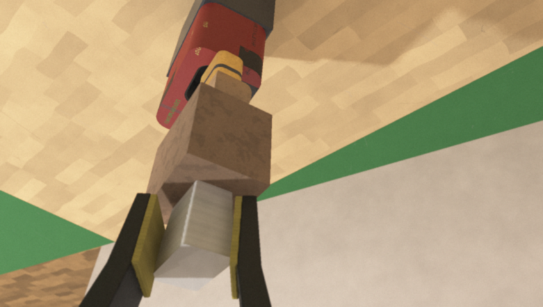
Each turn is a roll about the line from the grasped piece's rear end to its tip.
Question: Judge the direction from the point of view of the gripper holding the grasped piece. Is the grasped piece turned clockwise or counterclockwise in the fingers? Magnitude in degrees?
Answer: Clockwise, 31°
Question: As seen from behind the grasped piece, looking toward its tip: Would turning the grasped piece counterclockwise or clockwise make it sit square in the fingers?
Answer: Counterclockwise
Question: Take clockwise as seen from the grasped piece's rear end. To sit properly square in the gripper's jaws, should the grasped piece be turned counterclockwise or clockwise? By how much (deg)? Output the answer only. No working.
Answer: Counterclockwise, 31°
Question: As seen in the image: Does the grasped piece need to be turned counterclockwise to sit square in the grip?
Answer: Yes
